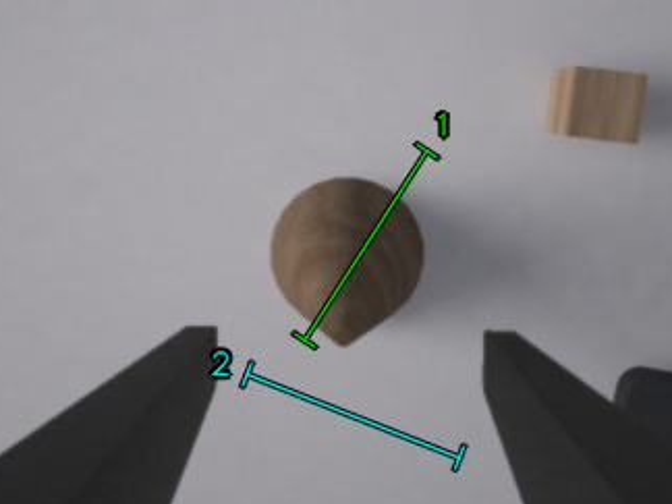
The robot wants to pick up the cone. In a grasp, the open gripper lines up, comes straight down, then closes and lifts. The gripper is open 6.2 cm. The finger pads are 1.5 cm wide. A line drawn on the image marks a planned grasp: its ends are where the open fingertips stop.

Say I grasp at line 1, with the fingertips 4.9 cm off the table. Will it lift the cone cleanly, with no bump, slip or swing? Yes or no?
Yes
